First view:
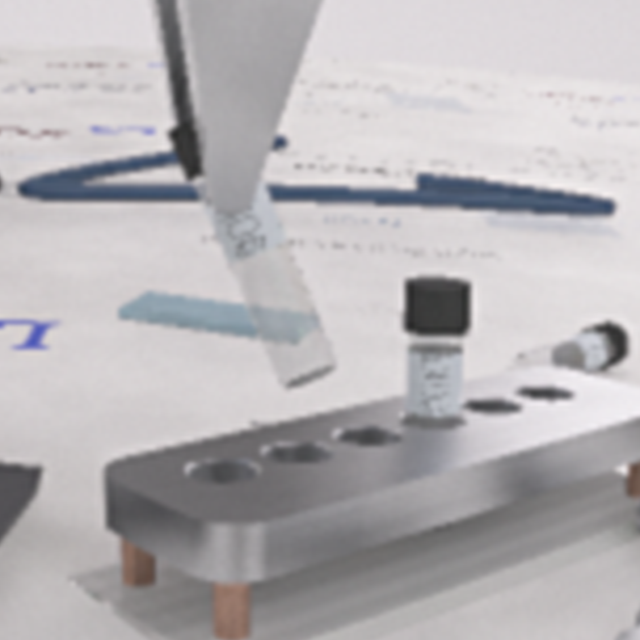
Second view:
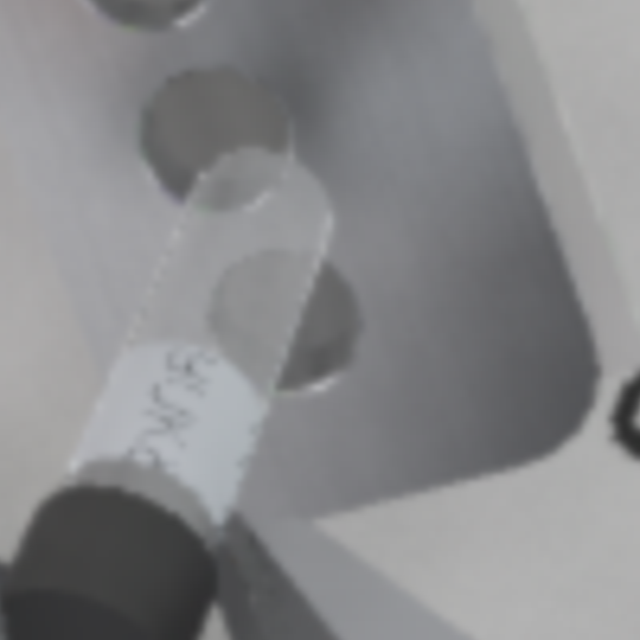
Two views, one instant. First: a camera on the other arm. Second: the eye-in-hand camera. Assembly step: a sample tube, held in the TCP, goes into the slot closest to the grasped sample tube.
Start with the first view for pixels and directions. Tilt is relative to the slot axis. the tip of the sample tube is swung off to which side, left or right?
right
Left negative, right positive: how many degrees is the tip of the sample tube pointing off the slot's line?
23°
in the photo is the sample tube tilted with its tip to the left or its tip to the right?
right
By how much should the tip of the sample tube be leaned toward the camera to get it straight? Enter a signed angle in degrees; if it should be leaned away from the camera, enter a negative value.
-3°
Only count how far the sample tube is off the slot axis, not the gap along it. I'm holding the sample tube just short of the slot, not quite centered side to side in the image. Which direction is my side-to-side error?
Rightward.
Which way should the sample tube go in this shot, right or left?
It should go left.
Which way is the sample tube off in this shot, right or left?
It's off to the right.
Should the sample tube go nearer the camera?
No
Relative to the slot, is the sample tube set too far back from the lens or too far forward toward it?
Too far forward toward the lens, 4 mm.
